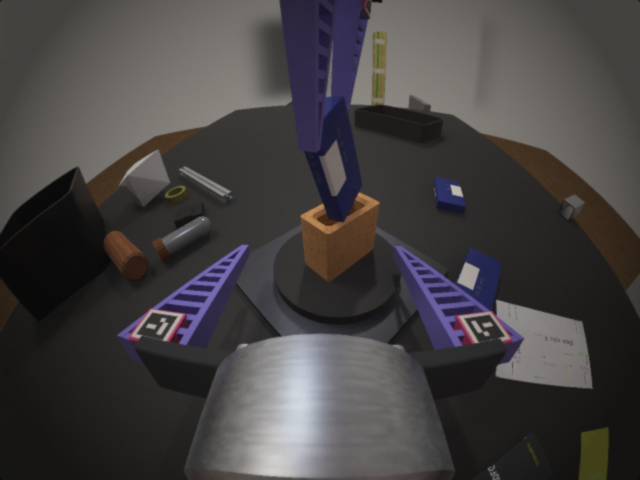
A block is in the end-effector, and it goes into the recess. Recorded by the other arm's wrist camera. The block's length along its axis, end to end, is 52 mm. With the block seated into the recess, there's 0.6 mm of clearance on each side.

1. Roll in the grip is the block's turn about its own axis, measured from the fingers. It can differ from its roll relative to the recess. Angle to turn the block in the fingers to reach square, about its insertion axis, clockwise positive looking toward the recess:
-12°
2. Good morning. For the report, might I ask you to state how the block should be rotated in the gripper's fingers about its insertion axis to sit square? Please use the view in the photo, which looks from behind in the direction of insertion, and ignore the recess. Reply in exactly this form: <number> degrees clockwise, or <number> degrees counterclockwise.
12 degrees counterclockwise
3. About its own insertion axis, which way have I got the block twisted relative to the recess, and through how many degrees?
Counterclockwise, through 20 degrees.
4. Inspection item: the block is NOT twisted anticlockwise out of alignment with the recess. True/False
False
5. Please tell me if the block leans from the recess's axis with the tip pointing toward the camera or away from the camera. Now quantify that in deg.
away, 14°
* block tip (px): (346, 201)
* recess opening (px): (341, 208)
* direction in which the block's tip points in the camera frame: [0.25, 0.57, 0.78]
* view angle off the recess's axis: 56°
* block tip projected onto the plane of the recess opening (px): (346, 208)
